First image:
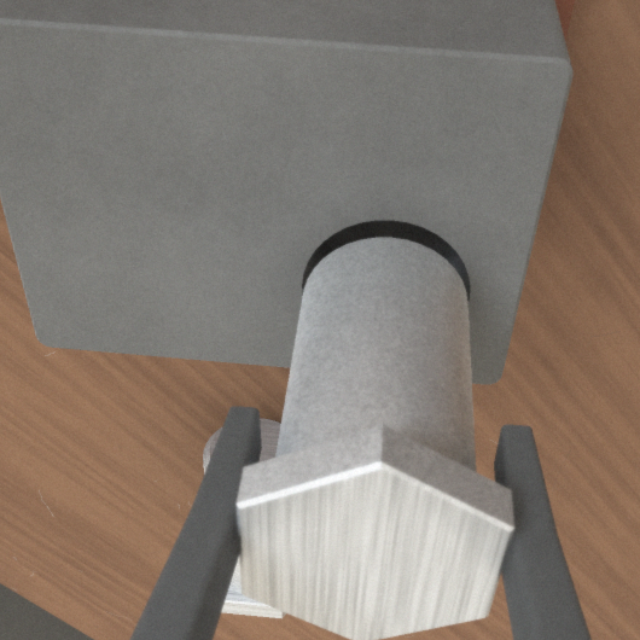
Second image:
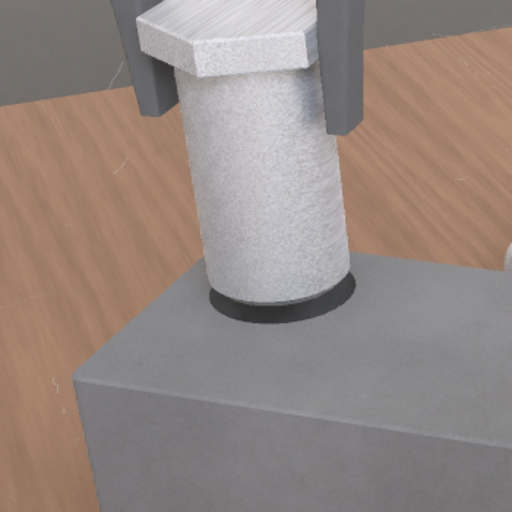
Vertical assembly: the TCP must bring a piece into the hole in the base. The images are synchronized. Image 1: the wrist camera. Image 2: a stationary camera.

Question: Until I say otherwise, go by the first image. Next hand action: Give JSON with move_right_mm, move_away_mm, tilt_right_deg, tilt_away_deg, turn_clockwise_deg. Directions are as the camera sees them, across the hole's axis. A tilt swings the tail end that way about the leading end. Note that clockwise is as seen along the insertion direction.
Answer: {"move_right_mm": 0.0, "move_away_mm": 0.4, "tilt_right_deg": 0, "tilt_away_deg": 0, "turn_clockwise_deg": 0}
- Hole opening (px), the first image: (385, 292)
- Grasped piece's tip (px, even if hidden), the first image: (384, 300)
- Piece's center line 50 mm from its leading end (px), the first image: (372, 513)
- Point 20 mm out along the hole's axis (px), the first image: (380, 363)
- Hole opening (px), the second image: (282, 289)
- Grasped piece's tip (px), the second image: (280, 277)
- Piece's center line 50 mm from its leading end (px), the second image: (249, 52)
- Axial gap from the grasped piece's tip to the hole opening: 3 mm
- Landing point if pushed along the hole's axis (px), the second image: (282, 290)
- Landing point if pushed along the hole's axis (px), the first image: (385, 291)
